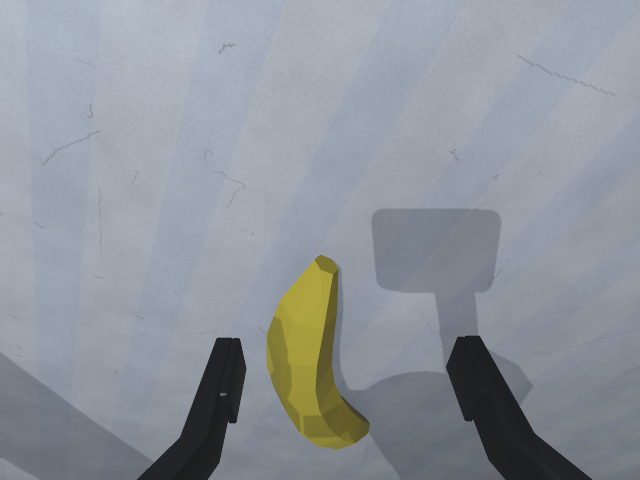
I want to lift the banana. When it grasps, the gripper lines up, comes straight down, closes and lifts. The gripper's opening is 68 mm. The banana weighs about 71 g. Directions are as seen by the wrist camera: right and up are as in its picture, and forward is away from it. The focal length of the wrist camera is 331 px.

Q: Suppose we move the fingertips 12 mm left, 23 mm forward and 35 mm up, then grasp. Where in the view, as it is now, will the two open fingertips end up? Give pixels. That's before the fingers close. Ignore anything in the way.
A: [227, 246] and [398, 245]

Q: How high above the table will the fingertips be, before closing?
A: 4 mm

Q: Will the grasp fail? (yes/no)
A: yes
